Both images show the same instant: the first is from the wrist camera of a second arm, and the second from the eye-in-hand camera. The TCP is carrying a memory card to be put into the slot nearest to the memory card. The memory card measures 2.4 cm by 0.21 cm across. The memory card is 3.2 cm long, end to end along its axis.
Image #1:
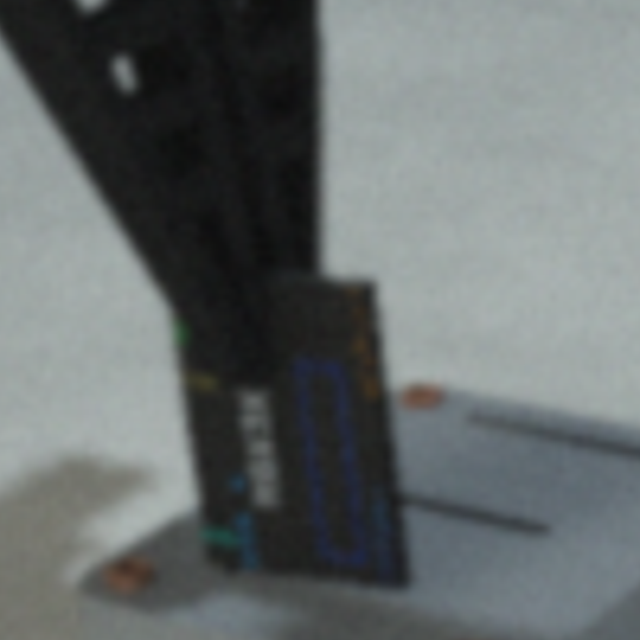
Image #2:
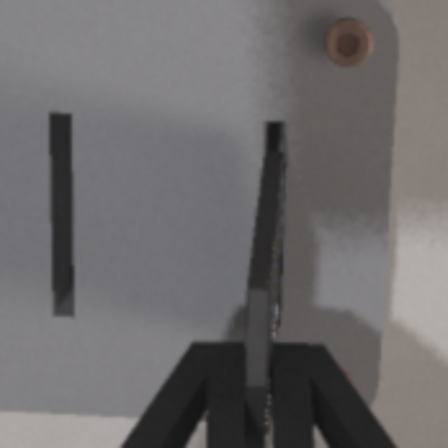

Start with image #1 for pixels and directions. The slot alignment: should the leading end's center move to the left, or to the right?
Right
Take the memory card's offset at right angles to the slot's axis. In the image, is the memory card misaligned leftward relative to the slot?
Yes
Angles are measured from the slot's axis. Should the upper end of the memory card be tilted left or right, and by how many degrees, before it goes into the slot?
Right, 4.5 degrees
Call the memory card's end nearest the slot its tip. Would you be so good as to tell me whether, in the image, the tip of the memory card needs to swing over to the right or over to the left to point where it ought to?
It needs to swing 4.5° over to the left.
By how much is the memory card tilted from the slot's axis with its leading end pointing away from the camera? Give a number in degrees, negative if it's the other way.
-3.1
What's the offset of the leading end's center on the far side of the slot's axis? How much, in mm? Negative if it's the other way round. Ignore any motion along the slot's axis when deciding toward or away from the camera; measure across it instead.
1.4
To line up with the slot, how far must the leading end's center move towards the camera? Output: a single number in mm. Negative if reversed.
1.4
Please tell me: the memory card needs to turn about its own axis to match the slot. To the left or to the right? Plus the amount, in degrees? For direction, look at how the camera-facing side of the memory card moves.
0.0°
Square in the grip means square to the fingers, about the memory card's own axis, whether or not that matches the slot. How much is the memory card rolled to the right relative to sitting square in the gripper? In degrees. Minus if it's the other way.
0.4
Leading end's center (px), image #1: (308, 576)
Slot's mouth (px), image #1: (327, 592)
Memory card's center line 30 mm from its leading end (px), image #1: (269, 293)
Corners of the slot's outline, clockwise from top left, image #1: (221, 572), (235, 563), (436, 612), (422, 622)
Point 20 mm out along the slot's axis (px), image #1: (318, 409)
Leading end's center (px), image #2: (270, 249)
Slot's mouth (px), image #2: (272, 226)
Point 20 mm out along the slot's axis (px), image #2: (264, 295)
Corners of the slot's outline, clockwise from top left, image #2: (264, 120), (288, 121), (280, 327), (258, 326)
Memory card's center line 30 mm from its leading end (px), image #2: (256, 391)
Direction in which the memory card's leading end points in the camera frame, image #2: [0.07, -0.42, 0.91]
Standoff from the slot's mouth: 1.3 mm
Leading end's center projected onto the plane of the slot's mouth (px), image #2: (271, 245)
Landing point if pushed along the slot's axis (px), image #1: (308, 587)
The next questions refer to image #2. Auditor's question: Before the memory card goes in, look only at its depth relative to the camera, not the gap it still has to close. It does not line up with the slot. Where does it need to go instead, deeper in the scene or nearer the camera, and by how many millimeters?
Nearer the camera, 2.3 mm
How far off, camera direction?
2.3 mm too far from the camera.
